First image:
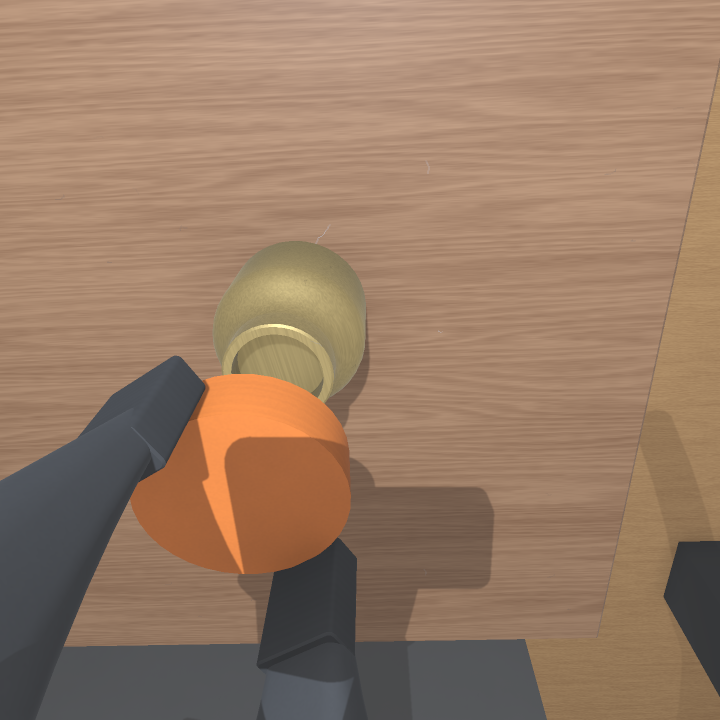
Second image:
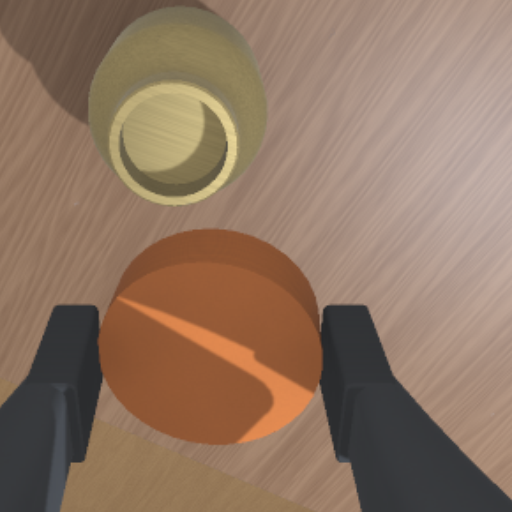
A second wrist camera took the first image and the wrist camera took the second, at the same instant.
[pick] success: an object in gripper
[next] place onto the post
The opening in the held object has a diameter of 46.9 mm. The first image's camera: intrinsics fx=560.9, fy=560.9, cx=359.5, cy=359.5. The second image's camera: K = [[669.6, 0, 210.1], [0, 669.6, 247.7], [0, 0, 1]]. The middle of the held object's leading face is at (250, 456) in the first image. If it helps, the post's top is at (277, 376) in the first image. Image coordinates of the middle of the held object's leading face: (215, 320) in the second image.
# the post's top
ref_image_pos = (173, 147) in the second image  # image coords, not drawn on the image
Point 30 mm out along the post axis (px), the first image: (265, 416)
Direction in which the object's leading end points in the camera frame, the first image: [-0.04, -0.52, 0.85]
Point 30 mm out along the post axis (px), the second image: (168, 179)
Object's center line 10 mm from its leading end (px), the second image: (211, 344)
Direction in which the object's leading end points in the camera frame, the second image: [0.09, -0.47, 0.88]
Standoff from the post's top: 82.0 mm
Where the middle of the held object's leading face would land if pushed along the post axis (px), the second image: (213, 192)
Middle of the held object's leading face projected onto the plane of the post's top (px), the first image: (290, 329)
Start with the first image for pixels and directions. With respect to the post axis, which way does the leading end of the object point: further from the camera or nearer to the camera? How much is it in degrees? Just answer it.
3° nearer
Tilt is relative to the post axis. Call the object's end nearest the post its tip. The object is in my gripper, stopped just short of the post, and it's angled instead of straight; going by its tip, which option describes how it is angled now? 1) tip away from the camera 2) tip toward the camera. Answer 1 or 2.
2
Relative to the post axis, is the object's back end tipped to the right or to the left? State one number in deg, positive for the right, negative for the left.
4
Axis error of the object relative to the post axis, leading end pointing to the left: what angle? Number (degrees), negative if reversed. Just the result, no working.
4
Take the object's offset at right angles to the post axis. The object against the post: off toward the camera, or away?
toward the camera
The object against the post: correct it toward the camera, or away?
away
